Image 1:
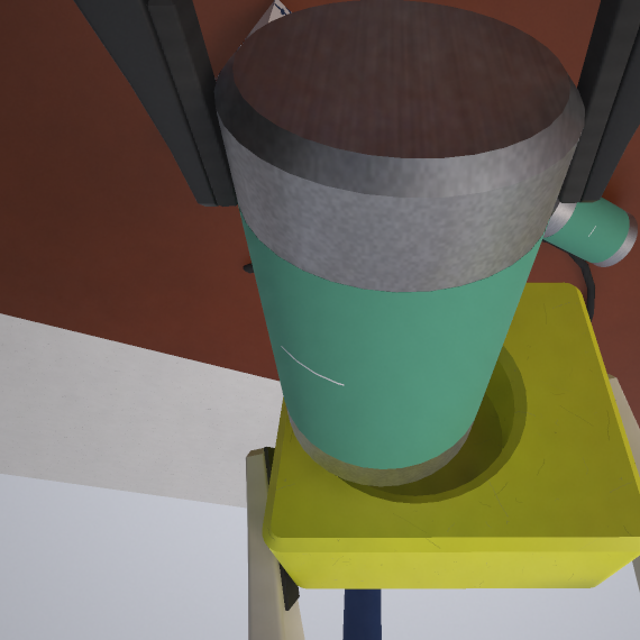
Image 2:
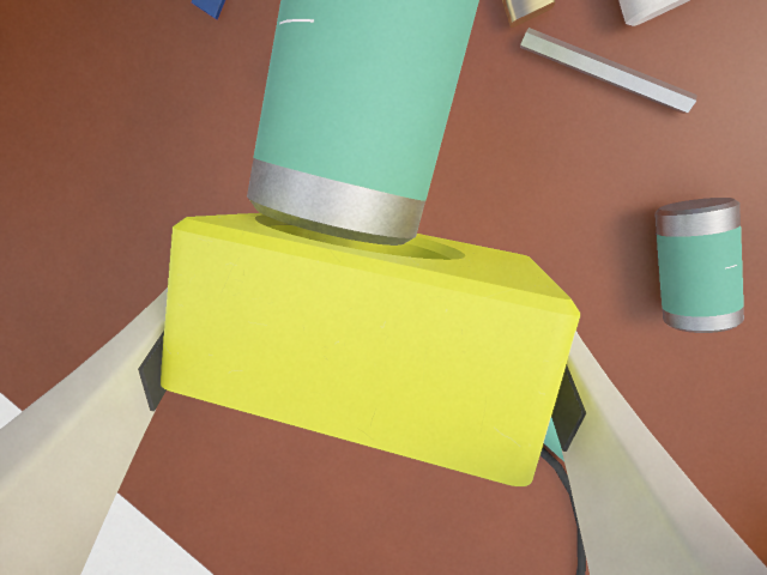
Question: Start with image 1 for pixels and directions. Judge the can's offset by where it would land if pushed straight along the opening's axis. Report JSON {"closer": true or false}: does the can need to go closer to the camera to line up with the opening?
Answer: {"closer": false}
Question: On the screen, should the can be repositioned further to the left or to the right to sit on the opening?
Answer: It should be repositioned further to the right.
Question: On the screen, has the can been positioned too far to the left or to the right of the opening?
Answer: It has been positioned too far to the left.
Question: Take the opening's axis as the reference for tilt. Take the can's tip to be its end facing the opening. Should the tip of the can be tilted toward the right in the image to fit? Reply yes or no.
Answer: yes
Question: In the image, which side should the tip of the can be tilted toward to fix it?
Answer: Right
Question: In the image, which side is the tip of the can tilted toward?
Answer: Left
